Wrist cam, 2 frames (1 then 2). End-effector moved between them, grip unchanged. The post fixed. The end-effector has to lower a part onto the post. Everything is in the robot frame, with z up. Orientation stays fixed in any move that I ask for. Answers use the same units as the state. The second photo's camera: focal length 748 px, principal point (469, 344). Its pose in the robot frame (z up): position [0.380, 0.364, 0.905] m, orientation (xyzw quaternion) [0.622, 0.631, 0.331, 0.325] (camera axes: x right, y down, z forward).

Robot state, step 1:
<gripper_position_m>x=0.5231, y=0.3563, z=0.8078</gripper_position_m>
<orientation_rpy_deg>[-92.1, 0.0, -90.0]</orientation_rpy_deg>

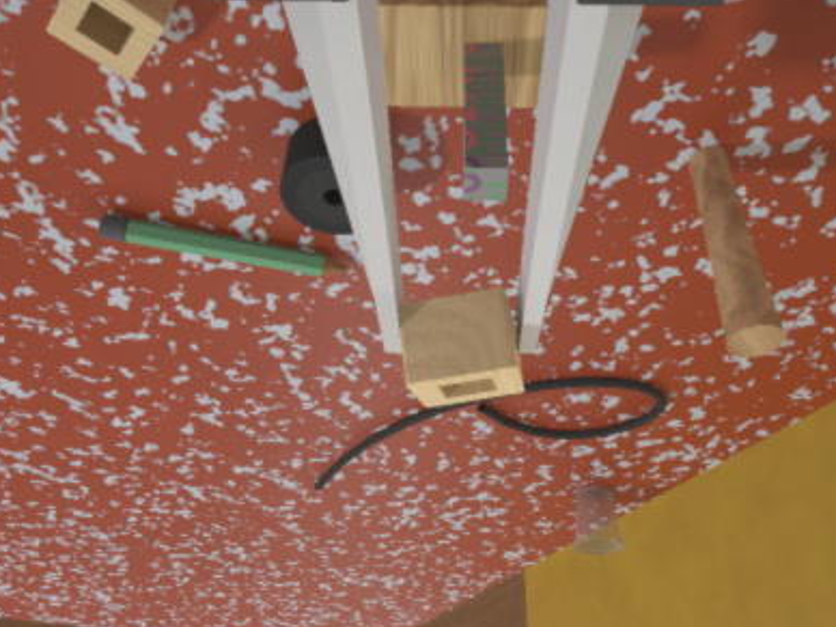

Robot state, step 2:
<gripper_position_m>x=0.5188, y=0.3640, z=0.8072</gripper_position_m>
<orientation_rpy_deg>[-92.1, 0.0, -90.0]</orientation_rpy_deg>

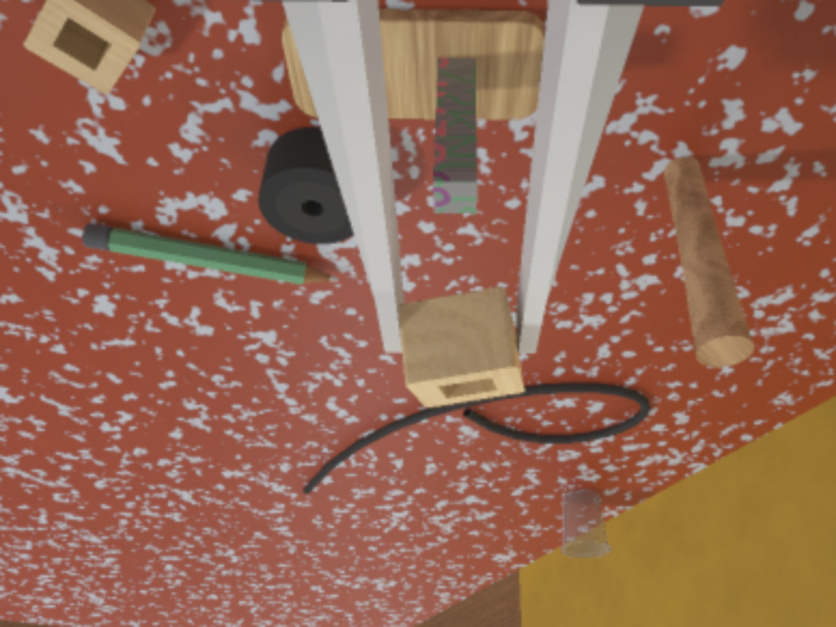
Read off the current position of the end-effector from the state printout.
x=0.5188, y=0.3640, z=0.8072
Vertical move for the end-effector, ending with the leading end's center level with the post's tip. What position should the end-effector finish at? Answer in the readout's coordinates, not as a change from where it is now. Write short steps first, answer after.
Now at x=0.5188, y=0.3640, z=0.8072
Move by x=0.0000, y=0.0000, z=-0.0410
x: 0.5188 + 0.0000 = 0.5188
y: 0.3640 + 0.0000 = 0.3640
z: 0.8072 - 0.0410 = 0.7662
Answer: x=0.5188, y=0.3640, z=0.7662
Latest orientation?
[-92.1, 0.0, -90.0]
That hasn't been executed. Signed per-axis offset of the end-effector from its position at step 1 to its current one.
x=-0.0043, y=0.0077, z=-0.0006
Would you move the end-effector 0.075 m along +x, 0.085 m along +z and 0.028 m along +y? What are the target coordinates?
x=0.5938, y=0.3920, z=0.8922
